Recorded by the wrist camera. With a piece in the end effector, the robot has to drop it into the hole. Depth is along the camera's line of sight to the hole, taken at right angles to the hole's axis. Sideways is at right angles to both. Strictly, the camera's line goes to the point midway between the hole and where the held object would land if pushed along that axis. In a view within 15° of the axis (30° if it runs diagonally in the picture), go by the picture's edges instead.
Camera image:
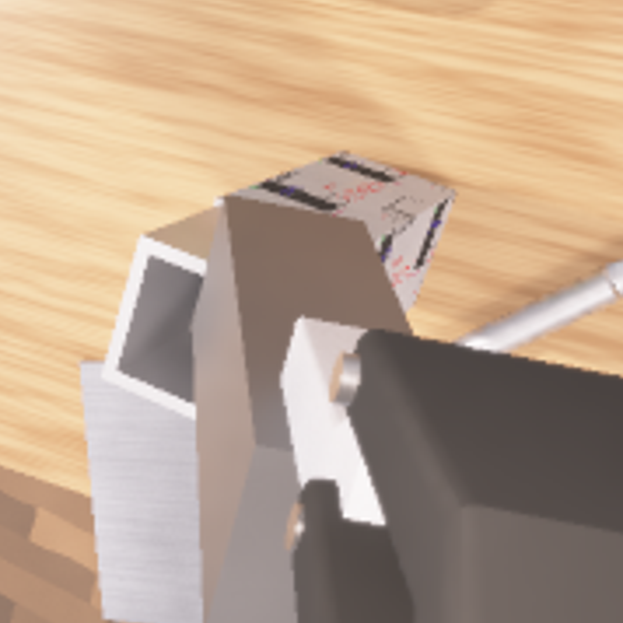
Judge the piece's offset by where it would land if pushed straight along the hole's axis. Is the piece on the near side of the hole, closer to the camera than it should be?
Yes

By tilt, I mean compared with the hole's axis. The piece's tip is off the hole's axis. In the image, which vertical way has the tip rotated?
Up

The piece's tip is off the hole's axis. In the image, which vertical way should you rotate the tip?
Down

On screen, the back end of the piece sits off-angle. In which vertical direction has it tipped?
Down

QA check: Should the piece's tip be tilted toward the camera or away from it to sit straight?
The tip should be tilted 17° toward the camera.

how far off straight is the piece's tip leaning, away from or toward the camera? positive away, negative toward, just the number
+17°

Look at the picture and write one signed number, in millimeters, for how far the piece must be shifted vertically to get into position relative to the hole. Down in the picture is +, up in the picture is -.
+2.2 mm

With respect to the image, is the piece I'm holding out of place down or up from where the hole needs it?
up

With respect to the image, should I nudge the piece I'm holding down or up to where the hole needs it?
down

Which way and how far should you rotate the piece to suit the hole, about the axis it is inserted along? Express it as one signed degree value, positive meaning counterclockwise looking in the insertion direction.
-3°

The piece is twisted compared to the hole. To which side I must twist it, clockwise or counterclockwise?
Clockwise
